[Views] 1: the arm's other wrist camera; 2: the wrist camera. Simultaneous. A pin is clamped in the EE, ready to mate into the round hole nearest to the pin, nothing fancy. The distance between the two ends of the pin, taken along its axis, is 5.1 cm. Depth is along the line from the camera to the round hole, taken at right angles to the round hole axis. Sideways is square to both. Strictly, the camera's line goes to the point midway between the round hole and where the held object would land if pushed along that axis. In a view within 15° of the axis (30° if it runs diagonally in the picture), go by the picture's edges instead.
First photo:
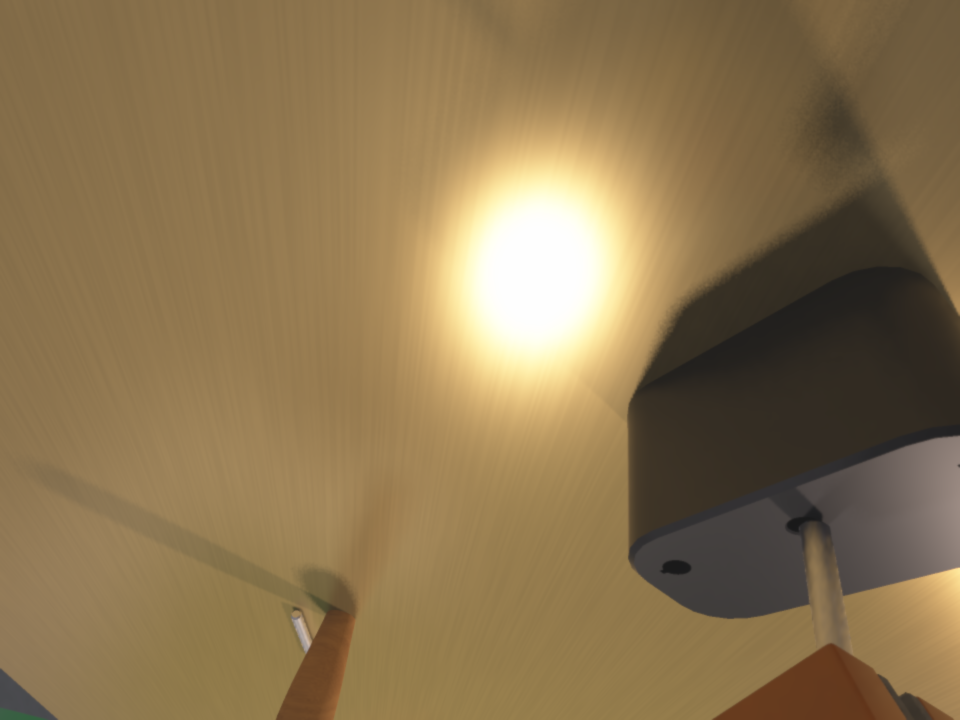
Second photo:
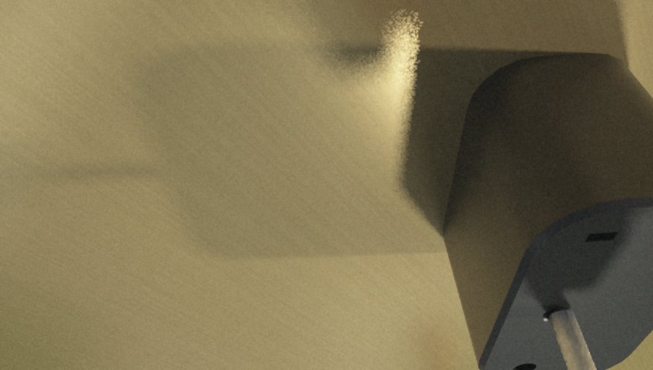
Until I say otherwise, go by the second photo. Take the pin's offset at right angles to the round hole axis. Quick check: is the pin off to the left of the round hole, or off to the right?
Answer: It's off to the right.
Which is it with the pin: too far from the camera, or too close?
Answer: Too close to the camera, 1.5 mm.
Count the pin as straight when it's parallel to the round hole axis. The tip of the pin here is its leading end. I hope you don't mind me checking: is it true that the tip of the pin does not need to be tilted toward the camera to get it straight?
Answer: Yes
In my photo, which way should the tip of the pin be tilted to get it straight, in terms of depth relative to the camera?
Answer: Away from the camera
